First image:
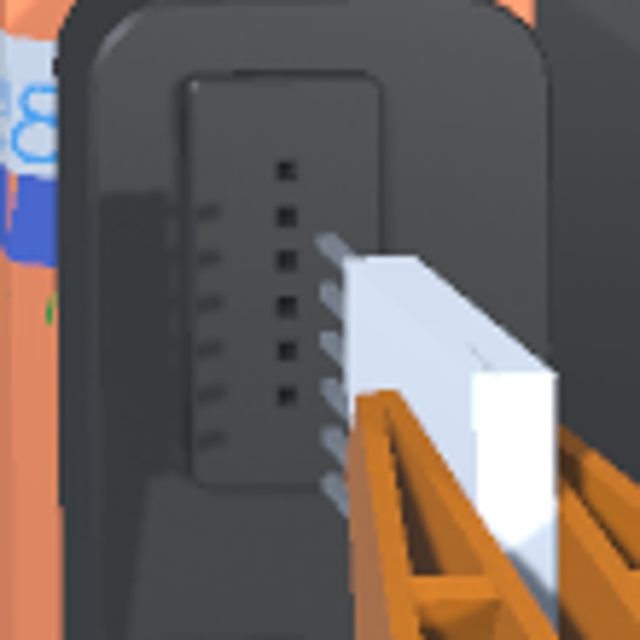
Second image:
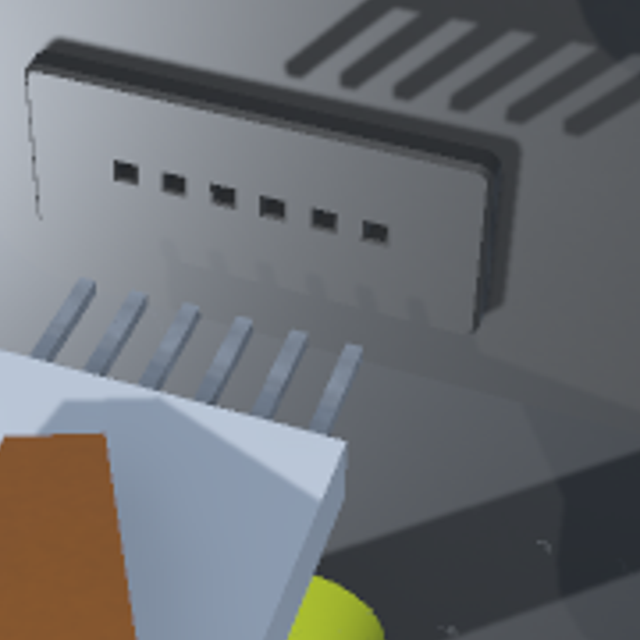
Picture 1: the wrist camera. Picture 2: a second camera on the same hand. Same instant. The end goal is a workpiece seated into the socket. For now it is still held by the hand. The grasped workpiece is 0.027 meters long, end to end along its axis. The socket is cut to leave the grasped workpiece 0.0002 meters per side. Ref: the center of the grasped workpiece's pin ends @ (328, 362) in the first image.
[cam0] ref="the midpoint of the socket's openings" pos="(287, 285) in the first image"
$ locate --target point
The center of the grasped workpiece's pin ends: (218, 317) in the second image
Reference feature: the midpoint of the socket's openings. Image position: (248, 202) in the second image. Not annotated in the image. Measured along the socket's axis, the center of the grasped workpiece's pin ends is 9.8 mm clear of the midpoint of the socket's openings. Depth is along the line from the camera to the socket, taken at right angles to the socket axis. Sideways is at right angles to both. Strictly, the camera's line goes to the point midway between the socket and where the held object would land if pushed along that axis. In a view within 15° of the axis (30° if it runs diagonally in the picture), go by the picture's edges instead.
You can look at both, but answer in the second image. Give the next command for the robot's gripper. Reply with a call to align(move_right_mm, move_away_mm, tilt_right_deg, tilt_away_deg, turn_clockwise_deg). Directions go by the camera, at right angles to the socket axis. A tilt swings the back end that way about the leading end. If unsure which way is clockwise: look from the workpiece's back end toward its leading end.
align(-1.9, -0.1, 0, 0, 1)
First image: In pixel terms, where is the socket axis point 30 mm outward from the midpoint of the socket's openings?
(476, 478)
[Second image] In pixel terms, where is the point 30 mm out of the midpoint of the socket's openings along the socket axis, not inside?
(47, 557)
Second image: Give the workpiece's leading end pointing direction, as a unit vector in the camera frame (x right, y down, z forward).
[0.33, -0.53, 0.78]
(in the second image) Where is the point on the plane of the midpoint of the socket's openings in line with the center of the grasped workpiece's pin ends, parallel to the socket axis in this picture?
(272, 218)
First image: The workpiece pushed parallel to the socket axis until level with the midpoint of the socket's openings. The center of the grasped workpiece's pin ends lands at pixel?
(277, 307)
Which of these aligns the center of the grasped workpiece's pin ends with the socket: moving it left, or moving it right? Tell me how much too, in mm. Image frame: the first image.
right, 1 mm
